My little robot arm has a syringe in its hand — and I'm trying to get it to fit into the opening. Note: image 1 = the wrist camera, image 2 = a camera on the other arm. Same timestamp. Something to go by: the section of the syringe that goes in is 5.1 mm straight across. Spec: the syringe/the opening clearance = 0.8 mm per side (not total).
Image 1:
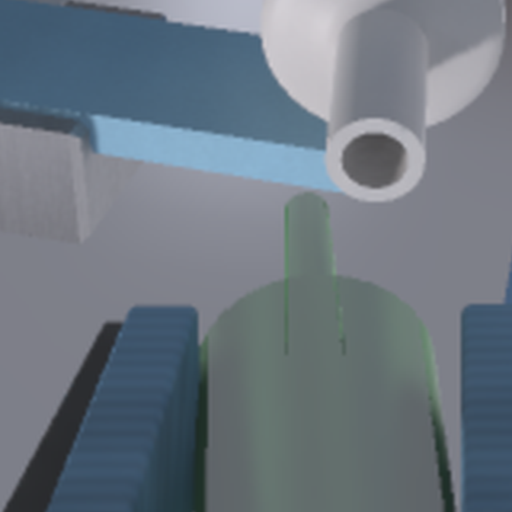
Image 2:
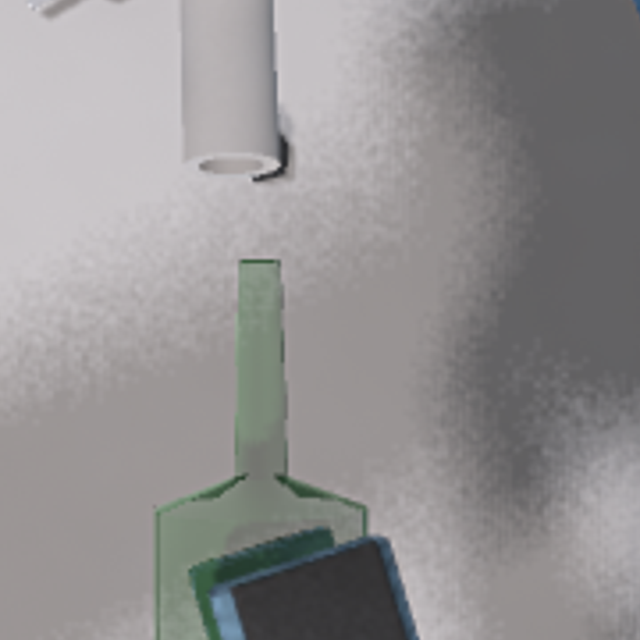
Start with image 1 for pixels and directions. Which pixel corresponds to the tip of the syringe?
(306, 210)
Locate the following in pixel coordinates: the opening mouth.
(375, 160)
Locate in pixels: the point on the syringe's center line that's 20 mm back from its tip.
(314, 346)
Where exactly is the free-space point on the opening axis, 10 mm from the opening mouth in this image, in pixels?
(371, 220)
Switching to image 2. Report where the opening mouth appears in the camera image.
(231, 166)
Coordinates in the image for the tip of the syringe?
(259, 261)
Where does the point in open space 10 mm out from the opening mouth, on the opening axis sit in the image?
(233, 263)
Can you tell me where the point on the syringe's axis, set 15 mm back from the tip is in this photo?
(260, 420)
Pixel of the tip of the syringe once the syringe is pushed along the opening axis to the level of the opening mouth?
(256, 150)
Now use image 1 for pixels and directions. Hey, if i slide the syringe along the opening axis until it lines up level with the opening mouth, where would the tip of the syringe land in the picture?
(313, 145)
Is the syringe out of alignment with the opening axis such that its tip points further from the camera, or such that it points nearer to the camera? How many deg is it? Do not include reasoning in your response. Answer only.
1° further
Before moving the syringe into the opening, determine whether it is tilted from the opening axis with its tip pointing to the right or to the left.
left
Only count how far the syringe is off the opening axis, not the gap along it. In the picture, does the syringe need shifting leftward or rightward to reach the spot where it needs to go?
It needs shifting rightward.
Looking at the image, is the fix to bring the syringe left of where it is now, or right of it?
The fix is to bring it right.
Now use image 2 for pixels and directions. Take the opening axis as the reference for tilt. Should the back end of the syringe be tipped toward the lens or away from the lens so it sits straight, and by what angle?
Toward the lens, 6°
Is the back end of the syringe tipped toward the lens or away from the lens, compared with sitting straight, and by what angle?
Away from the lens, 6°
